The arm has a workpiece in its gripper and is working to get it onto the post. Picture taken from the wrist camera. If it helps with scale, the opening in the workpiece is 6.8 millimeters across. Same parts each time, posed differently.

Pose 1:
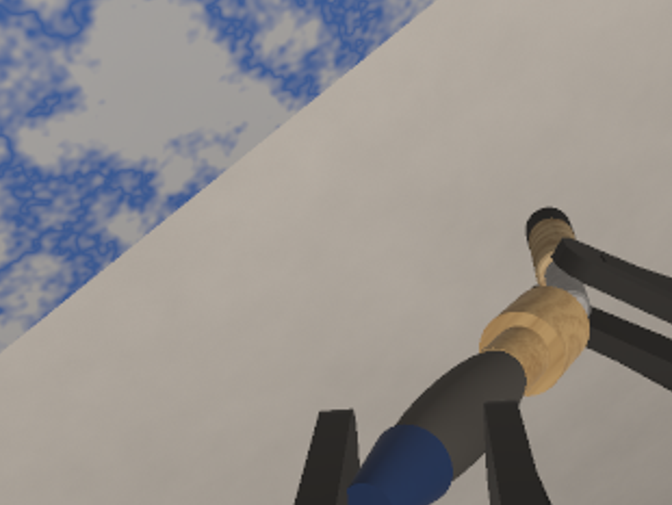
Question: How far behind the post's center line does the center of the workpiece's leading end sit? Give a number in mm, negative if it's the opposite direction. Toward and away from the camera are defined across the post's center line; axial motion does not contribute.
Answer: -3
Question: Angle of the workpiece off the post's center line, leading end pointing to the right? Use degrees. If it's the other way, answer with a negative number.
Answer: 21
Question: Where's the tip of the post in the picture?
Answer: (572, 309)
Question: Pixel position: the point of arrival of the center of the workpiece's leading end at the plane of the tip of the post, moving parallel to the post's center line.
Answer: (543, 297)
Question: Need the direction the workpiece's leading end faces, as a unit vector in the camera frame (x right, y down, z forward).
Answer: [0.41, -0.32, 0.85]

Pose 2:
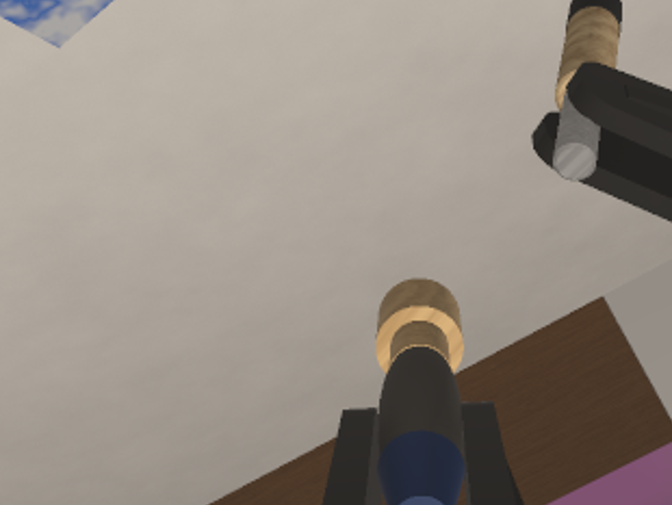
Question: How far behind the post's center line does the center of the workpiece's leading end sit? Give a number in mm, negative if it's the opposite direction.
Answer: 26
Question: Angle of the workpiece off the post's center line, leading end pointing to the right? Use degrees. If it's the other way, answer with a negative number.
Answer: -7
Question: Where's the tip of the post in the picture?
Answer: (574, 164)
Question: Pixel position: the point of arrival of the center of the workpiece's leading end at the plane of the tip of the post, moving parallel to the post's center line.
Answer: (430, 277)
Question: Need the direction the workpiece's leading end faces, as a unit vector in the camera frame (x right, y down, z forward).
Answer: [0.01, -0.36, 0.93]

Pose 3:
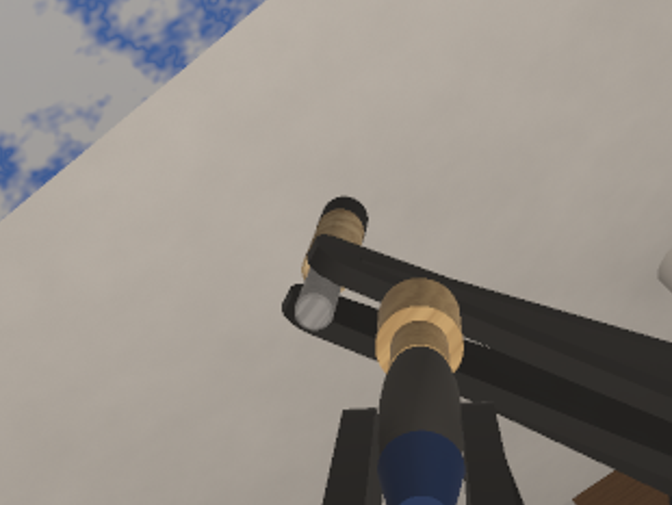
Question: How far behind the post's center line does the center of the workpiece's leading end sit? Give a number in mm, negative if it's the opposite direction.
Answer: -5
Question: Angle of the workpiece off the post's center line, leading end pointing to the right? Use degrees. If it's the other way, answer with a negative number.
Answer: -1
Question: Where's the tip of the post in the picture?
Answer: (313, 313)
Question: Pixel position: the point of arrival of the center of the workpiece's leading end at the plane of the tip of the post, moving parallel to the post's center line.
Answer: (419, 307)
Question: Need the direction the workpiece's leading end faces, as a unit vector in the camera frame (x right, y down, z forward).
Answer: [0.01, -0.36, 0.93]
